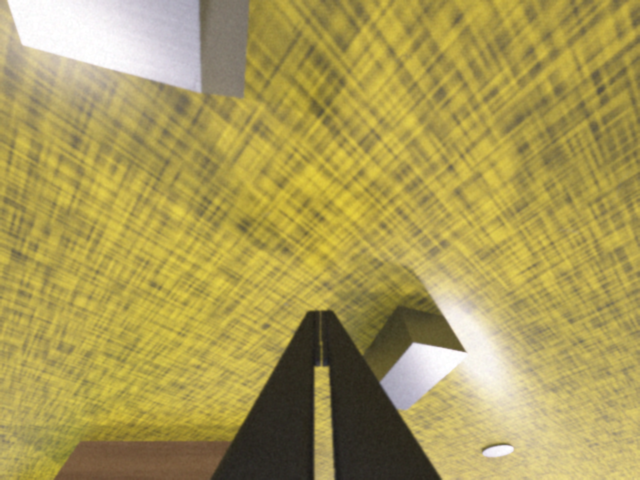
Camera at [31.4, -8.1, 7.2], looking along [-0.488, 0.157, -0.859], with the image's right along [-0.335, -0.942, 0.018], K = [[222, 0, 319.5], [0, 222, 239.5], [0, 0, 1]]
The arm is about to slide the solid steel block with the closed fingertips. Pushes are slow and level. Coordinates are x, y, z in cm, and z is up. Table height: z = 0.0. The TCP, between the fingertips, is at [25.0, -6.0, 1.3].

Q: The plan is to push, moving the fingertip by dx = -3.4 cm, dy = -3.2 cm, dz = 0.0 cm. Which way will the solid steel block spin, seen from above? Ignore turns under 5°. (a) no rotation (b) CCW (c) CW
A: c
